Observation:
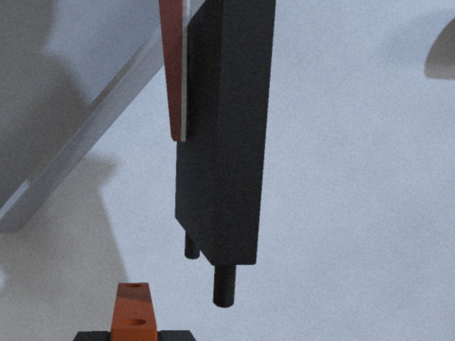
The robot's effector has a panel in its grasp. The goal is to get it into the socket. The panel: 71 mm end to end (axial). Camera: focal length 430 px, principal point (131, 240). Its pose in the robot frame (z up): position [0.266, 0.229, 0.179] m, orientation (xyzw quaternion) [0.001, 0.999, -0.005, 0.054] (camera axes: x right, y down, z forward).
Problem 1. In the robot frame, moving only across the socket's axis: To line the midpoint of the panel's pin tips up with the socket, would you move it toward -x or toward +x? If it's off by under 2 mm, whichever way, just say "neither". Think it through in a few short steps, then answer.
Move to the right ≈ -19.9 mm, along [-1.00, 0.00, -0.02]
Move away from the viewer ≈ -14.1 mm, along [0.02, -0.10, -0.99]
x: -19.9 × -1.0 + -14.1 × 0.02 = 19.6 mm
=> +x
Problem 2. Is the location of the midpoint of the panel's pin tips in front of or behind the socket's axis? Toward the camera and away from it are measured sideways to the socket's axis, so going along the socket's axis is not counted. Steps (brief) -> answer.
Tip at (205, 277), socket at (133, 300)
Gap along the axis ≈ 3.7 mm
Pushed straight in, it lands at (205, 290)
Its miss has a component of 11.1 px away from the viewer
Scale that way ≈ 0.79 px/mm
Offset = 11.1 / 0.79 = 14.1 mm
=> Behind
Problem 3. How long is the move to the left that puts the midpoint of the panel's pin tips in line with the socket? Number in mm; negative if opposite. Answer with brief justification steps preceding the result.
Tip at (205, 277), socket at (133, 300)
Gap along the axis ≈ 3.7 mm
Pushed straight in, it lands at (205, 290)
Its miss has a component of 71.5 px to the right
Scale that way ≈ 3.59 px/mm
Offset = 71.5 / 3.59 = 19.9 mm
=> 19.9
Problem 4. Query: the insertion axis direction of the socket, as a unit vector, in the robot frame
[0.00, 0.99, -0.10]
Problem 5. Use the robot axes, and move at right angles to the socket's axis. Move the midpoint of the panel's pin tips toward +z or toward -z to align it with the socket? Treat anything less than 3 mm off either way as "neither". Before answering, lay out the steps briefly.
Move to the right ≈ -19.9 mm, along [-1.00, 0.00, -0.02]
Move away from the viewer ≈ -14.1 mm, along [0.02, -0.10, -0.99]
z: -19.9 × -0.02 + -14.1 × -0.99 = 14.4 mm
=> +z
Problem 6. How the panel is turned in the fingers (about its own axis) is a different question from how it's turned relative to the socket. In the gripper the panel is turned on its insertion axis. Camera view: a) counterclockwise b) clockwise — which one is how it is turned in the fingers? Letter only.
a
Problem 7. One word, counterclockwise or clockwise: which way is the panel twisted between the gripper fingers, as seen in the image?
counterclockwise
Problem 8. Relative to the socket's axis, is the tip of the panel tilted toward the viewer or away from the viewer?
Away
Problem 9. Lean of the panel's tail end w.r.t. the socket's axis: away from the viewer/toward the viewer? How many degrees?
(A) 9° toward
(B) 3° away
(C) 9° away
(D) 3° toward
A
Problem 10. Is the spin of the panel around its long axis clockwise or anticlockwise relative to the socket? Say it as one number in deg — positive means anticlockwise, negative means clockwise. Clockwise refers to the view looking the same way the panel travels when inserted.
3
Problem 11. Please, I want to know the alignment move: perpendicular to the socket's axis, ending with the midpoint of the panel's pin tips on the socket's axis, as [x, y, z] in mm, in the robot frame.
[19.7, 1.5, 14.3]
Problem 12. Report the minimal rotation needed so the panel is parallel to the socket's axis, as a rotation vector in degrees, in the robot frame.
[9, 0, 2]
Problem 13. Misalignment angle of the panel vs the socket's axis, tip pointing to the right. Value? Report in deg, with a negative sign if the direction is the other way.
-1
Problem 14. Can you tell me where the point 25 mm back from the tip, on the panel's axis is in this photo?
(209, 192)
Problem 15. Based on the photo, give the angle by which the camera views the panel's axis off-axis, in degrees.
71
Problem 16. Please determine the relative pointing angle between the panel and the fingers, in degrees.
6
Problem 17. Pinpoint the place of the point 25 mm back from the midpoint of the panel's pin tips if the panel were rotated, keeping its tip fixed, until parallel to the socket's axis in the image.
(205, 191)
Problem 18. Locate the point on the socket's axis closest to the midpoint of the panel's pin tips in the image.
(133, 286)
